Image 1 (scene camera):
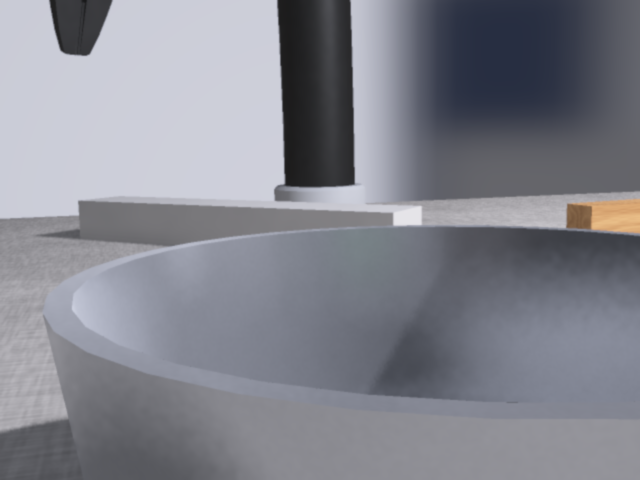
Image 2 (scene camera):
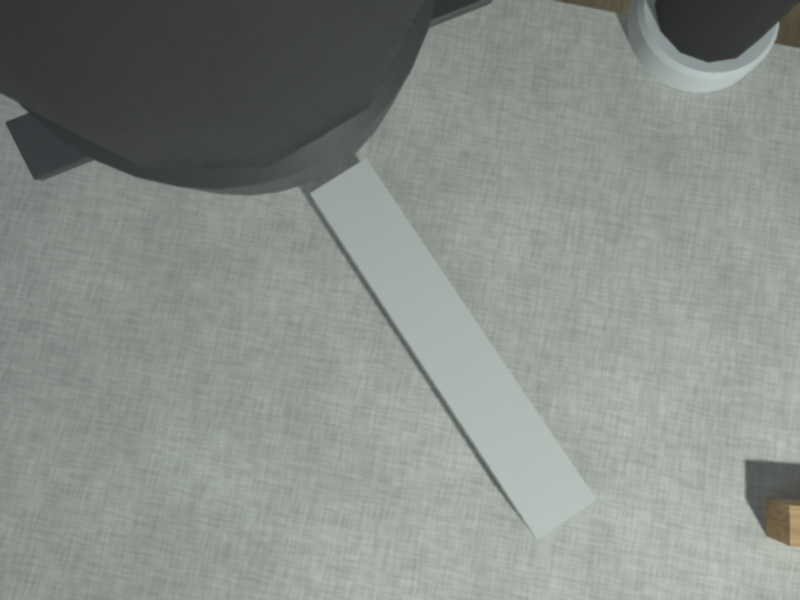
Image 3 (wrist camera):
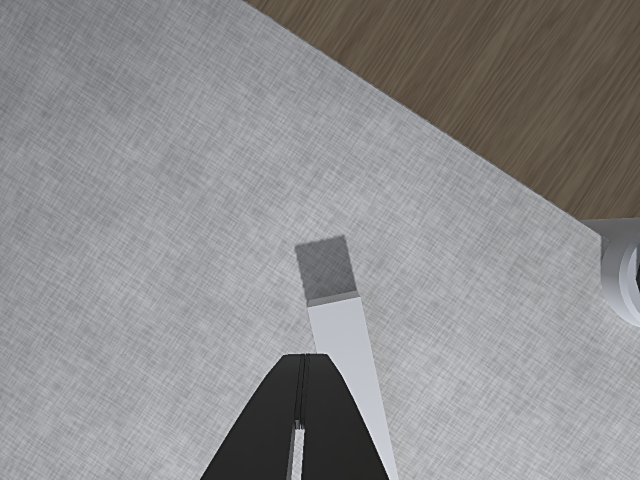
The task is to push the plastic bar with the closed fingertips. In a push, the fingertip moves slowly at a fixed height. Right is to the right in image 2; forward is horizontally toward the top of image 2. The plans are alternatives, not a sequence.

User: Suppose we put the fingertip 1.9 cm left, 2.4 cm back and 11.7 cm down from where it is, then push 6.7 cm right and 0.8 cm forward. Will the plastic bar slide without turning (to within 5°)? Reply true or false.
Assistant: false

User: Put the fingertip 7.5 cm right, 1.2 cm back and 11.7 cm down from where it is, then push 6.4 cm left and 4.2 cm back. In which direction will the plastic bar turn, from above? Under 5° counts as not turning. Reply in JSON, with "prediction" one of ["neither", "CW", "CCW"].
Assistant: {"prediction": "CCW"}

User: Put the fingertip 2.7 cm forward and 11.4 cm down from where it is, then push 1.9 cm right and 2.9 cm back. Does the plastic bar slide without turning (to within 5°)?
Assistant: Yes.

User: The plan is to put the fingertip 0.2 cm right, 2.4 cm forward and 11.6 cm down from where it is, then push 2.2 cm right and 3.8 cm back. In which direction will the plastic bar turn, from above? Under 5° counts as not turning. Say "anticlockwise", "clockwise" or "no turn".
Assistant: no turn
